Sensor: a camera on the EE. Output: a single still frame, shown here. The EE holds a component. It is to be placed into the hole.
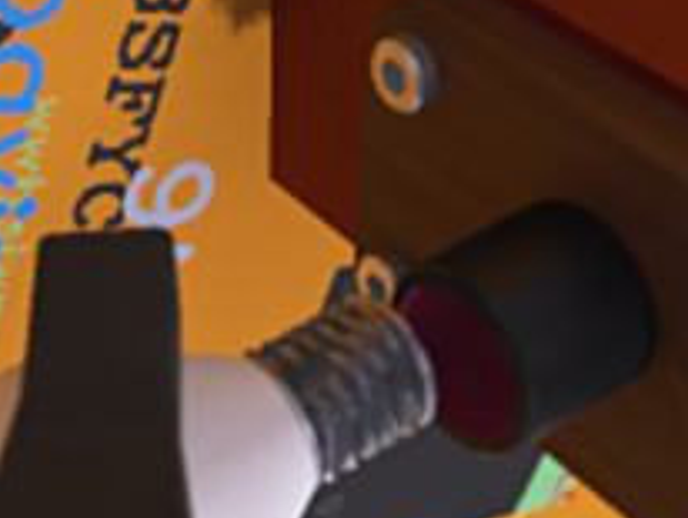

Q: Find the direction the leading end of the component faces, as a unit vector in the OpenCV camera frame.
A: [0.82, -0.45, 0.35]
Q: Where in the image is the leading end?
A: (389, 359)
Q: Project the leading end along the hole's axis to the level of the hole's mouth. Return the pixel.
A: (407, 349)
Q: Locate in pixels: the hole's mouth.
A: (455, 363)
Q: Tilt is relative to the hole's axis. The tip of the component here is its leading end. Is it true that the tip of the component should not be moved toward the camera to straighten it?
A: Yes
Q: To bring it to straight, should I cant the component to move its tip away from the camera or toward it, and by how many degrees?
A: Tip away from the camera, 2.3°
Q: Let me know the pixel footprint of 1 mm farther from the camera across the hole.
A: 7.2
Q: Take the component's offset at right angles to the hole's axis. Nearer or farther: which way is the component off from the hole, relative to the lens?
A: Farther
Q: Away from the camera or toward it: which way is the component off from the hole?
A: away
